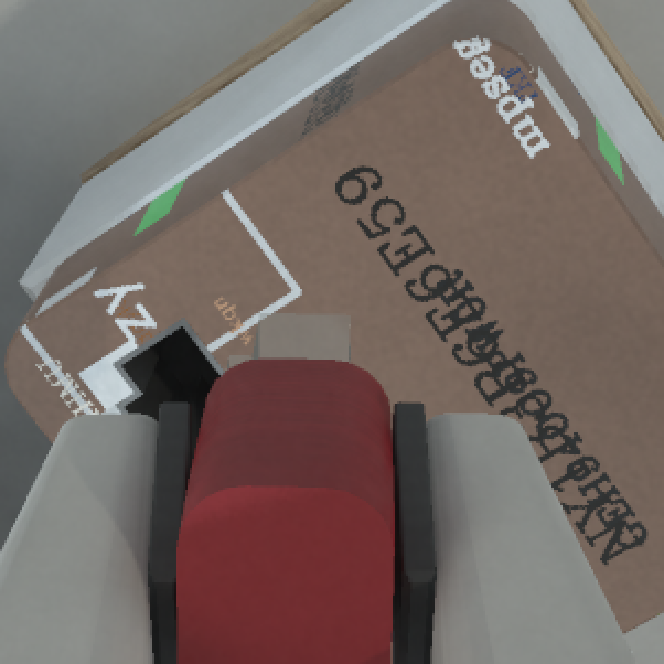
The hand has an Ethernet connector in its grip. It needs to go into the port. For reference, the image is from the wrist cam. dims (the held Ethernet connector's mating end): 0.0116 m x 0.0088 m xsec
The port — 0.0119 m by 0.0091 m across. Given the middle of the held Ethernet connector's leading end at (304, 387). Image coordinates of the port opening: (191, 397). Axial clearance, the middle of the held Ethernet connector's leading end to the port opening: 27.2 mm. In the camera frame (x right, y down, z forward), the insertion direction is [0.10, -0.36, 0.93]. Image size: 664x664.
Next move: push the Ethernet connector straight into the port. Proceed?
Not yet. Tilt the Ethernet connector's back end 2.8° left and 4.1° farther from the camera, pivoting on its tip. Twist it 36.0° counterclockwise, as seen from its back end. Move the Ethernet connector 8.4 mm left and 16.0 mm farther from the camera. Then slide it straight in.
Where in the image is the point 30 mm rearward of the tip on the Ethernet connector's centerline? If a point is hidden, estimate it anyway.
(289, 557)
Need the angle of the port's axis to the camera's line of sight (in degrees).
24.7°
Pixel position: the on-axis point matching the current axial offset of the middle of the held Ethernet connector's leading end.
(139, 537)
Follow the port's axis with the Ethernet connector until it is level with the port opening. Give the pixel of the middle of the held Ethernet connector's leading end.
(334, 265)
